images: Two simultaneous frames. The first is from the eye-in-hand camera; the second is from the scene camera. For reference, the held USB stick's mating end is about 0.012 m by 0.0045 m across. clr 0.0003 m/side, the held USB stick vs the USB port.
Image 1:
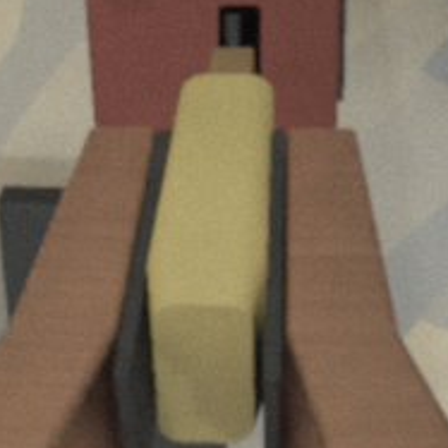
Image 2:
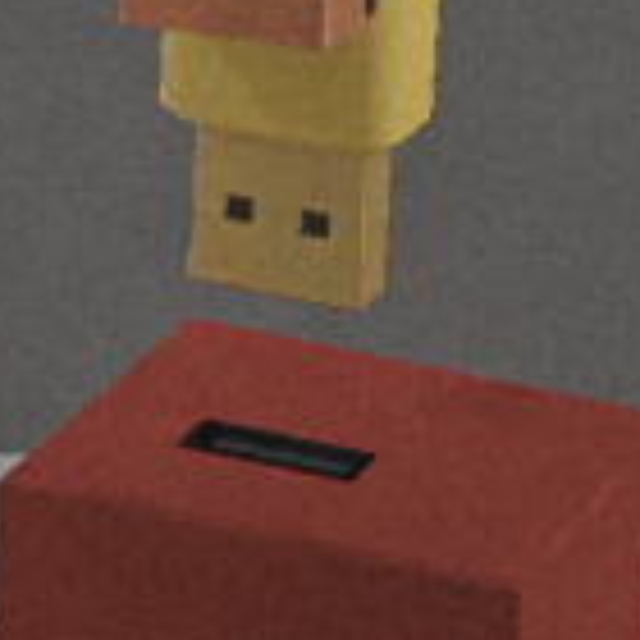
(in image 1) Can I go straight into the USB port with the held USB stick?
Yes. It's lined up and straight, so slide it straight in.
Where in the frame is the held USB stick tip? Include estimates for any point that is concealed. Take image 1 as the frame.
[233, 96]
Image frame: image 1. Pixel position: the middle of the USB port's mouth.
[240, 54]
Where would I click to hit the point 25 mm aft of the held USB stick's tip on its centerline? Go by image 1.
[221, 210]
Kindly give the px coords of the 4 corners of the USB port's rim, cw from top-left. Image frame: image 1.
[217, 5], [260, 5], [261, 102], [219, 101]
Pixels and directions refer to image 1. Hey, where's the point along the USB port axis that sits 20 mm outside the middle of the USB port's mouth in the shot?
[232, 129]
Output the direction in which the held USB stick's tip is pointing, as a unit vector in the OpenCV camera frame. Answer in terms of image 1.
[0.03, -0.47, 0.88]
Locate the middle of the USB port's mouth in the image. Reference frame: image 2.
[277, 450]
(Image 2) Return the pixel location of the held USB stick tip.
[286, 285]
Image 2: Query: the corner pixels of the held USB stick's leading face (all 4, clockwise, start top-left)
[187, 279], [215, 256], [384, 291], [358, 314]
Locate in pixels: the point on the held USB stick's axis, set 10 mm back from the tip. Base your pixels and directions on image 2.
[293, 143]
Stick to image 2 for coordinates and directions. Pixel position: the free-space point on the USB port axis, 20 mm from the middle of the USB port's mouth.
[291, 170]
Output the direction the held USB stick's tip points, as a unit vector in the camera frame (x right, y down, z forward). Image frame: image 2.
[-0.10, 0.93, 0.36]
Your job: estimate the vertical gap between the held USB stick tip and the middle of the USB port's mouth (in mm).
11.7 mm
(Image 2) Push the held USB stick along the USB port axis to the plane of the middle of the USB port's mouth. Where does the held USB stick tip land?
[277, 448]
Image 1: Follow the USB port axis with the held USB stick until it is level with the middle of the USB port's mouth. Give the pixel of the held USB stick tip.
[238, 54]
